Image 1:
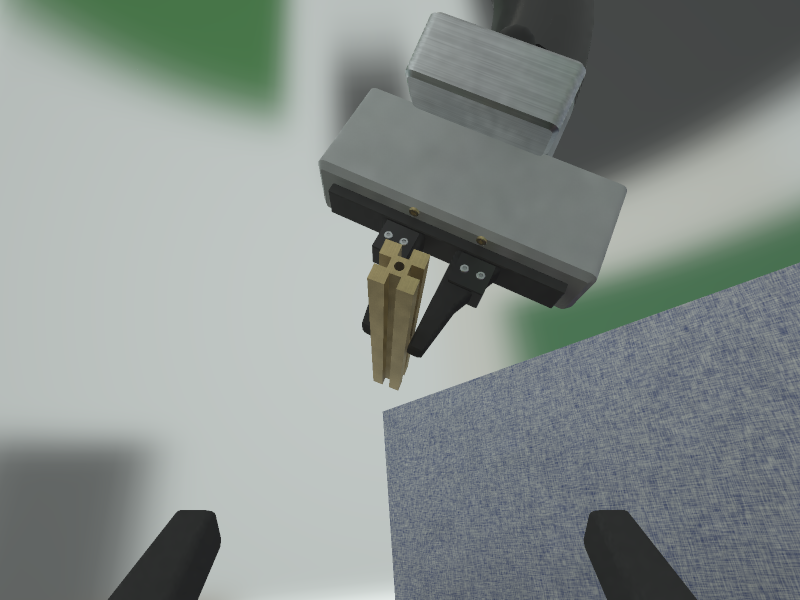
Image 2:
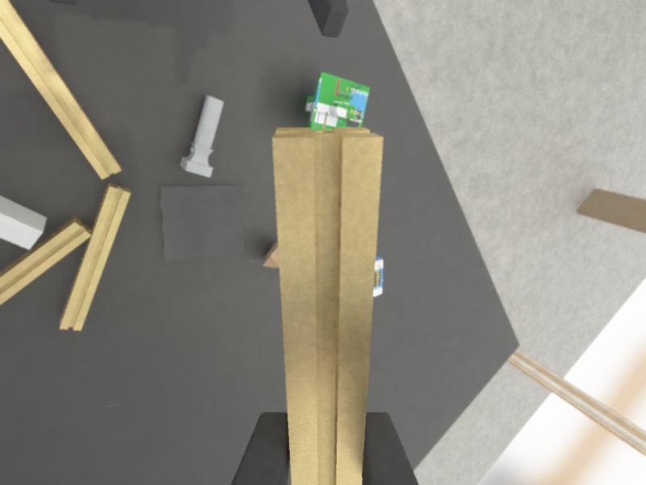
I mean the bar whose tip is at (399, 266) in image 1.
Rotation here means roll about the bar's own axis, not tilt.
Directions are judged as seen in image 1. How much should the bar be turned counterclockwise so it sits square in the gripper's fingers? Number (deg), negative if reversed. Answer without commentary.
-4

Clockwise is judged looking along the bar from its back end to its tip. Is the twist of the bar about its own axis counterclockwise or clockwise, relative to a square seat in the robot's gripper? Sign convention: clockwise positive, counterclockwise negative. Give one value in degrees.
4
